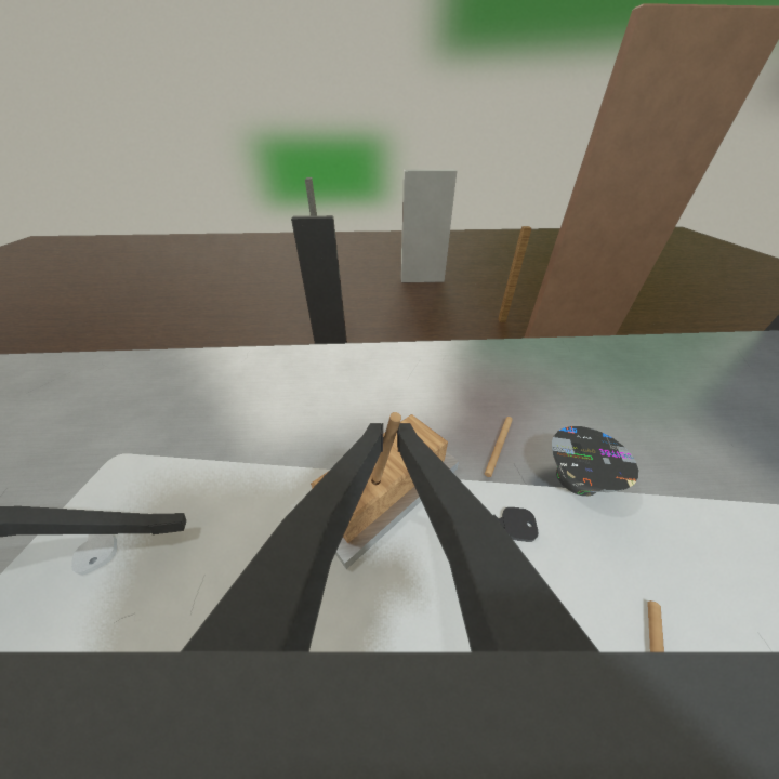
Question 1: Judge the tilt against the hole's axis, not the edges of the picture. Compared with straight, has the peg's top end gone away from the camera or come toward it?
Toward
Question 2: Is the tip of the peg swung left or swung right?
It's swung left.
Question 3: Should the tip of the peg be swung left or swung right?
It should be swung right.
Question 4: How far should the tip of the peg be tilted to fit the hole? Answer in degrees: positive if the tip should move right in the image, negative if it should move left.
+9°
